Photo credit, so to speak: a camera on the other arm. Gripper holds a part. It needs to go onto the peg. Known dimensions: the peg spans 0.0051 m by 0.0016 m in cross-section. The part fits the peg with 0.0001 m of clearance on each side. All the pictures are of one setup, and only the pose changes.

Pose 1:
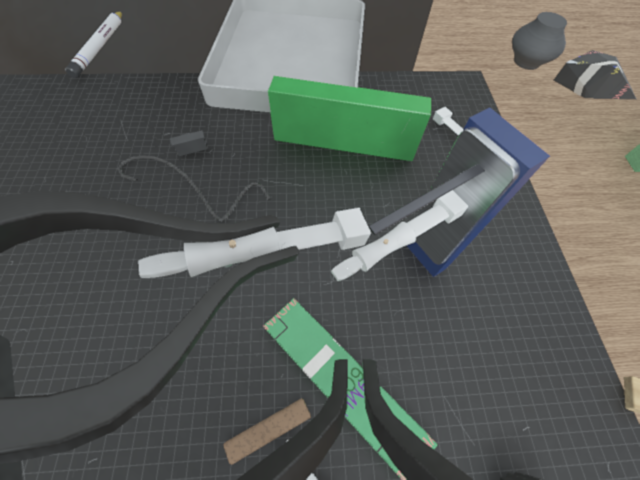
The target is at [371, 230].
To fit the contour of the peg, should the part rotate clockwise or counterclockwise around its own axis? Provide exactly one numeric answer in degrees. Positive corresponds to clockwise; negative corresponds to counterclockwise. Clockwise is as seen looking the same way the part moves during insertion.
0.0
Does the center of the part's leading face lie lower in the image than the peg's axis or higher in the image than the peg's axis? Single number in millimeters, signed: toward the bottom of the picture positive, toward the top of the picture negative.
-3.4
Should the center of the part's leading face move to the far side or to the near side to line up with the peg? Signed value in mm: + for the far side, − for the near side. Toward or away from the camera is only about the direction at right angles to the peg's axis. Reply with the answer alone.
2.5

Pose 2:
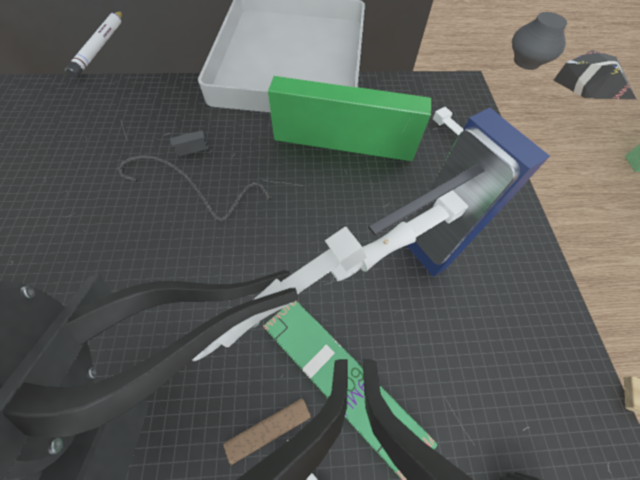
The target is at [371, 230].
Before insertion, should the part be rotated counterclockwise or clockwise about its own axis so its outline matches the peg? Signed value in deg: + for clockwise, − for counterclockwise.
14.2
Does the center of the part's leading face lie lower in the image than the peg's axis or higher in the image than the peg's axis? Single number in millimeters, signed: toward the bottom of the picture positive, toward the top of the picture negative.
0.9
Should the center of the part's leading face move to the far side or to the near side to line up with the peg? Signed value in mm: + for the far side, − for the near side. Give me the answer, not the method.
1.3
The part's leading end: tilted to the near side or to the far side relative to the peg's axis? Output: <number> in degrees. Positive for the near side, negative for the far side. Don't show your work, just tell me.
16.5

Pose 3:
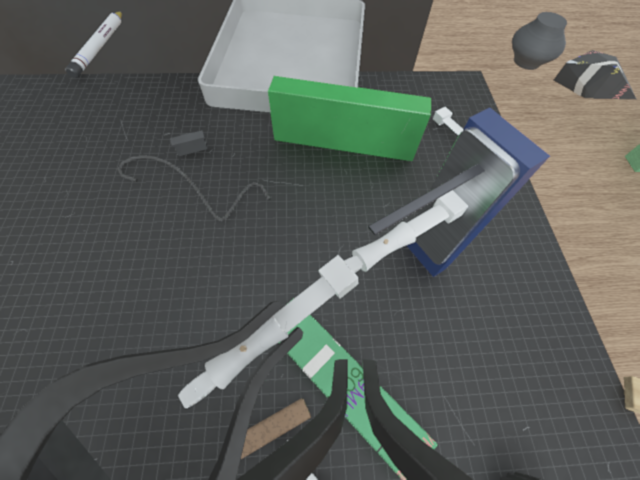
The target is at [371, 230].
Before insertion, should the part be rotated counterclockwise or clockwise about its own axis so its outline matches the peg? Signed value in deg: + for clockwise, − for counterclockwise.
-0.1
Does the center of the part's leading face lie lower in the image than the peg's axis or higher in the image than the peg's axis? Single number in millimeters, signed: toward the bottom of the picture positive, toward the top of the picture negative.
9.1
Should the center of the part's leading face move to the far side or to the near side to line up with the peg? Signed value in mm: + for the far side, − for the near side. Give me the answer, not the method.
-4.0
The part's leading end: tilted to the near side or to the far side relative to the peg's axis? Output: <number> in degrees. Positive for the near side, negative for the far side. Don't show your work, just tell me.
8.4

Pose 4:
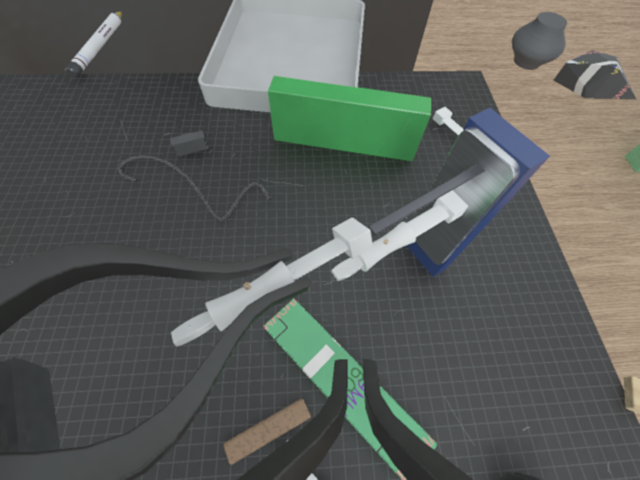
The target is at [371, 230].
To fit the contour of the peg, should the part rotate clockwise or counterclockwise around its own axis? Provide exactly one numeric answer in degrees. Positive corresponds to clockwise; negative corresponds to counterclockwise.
26.2
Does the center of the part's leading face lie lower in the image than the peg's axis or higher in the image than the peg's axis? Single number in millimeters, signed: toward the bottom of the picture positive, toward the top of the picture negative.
-1.4
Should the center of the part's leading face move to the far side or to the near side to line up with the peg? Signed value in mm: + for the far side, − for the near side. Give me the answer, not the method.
-0.8
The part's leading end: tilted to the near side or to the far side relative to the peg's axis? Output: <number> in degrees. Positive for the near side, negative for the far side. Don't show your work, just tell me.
0.0

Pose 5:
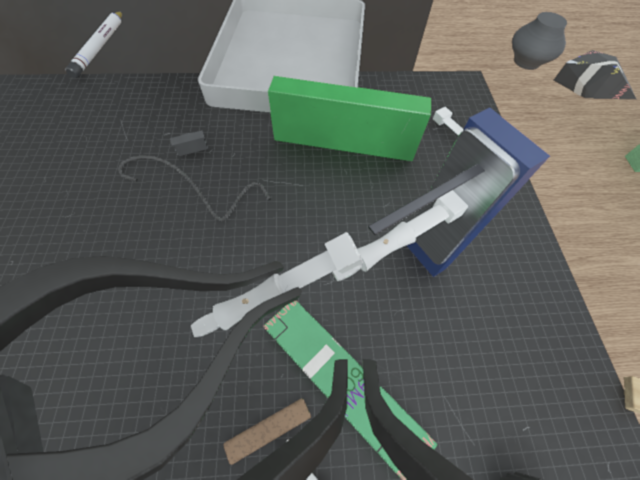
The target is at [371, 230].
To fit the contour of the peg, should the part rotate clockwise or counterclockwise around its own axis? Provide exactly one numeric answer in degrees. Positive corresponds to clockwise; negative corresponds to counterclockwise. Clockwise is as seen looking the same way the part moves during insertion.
-5.1
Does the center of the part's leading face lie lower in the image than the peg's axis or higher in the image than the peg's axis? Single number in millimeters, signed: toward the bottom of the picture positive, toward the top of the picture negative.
2.8
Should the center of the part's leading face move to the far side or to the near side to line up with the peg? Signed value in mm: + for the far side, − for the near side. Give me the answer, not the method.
-1.1
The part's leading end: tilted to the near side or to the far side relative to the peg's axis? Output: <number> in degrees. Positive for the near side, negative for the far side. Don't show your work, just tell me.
24.0

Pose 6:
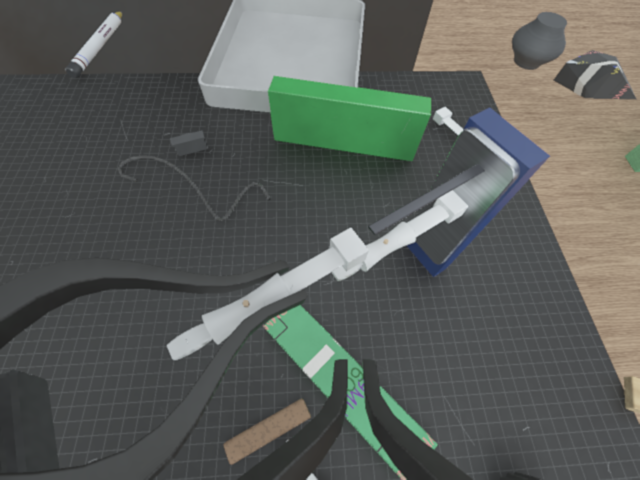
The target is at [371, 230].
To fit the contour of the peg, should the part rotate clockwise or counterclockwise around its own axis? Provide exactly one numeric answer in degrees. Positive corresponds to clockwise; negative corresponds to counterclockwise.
0.0
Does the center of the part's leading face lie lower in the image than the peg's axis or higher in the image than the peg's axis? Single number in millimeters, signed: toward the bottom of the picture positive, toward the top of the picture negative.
2.1
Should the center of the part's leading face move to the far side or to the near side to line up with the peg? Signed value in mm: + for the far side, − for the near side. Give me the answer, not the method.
-2.8
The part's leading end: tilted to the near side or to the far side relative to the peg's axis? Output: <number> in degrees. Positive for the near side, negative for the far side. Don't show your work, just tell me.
0.0

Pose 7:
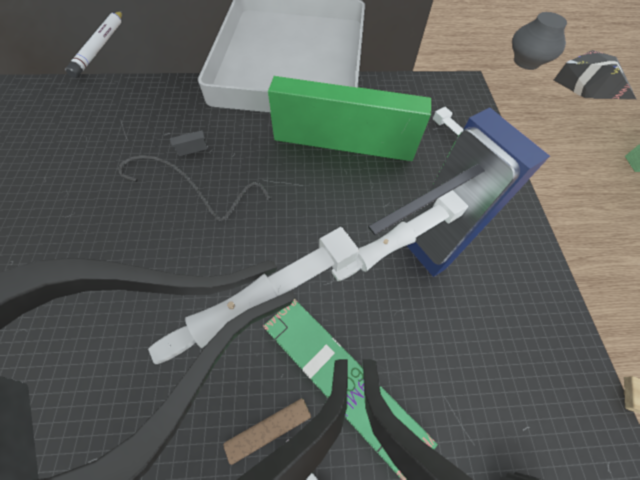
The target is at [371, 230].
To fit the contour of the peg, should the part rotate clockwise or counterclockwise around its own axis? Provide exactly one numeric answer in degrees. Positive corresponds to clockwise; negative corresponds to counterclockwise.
0.0
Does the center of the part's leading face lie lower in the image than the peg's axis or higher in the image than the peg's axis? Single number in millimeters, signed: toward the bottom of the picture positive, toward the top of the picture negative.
0.0
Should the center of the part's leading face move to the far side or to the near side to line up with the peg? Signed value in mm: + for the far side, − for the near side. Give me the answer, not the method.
0.0
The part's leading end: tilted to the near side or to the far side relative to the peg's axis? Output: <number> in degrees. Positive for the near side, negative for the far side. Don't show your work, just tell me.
0.0

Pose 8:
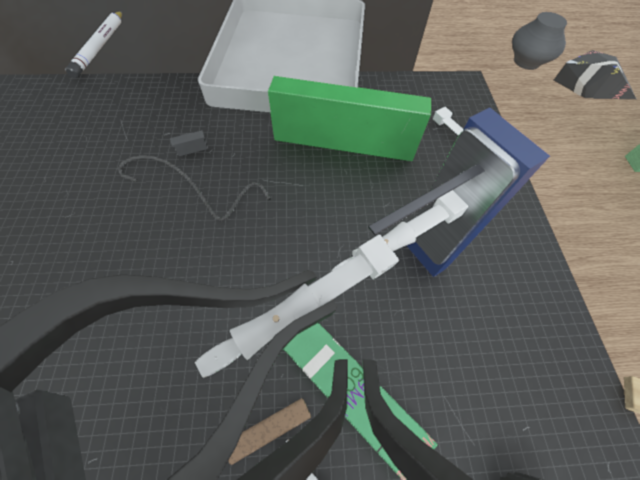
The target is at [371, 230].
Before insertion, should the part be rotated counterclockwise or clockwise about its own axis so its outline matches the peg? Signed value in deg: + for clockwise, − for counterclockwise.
-7.7
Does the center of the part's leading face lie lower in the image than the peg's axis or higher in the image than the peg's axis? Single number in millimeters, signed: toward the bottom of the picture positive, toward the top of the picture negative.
10.2
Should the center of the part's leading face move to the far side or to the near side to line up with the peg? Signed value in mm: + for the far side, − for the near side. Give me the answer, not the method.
3.1
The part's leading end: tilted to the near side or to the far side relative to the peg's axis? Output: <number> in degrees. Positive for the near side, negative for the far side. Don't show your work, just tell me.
0.7
